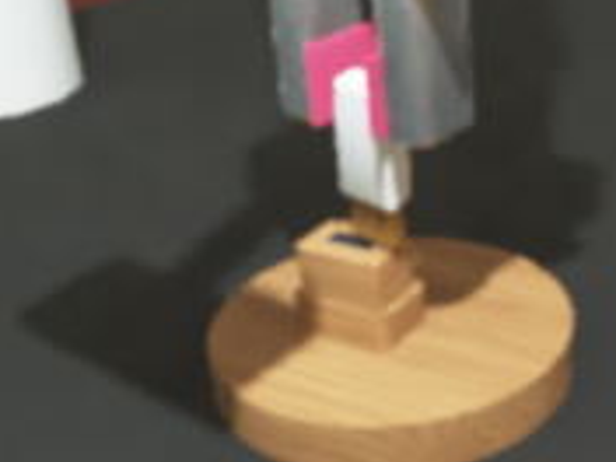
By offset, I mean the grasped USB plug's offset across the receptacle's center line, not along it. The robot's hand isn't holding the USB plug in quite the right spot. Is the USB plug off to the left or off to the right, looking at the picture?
It's off to the right.
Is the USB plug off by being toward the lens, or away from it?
Toward the lens, 4.0 mm.
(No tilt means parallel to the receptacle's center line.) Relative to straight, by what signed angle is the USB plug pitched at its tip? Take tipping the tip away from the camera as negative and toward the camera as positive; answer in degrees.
-10°
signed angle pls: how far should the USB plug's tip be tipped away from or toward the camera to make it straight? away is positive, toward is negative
-10°
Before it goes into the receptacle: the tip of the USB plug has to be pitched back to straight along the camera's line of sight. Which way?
Toward the lens
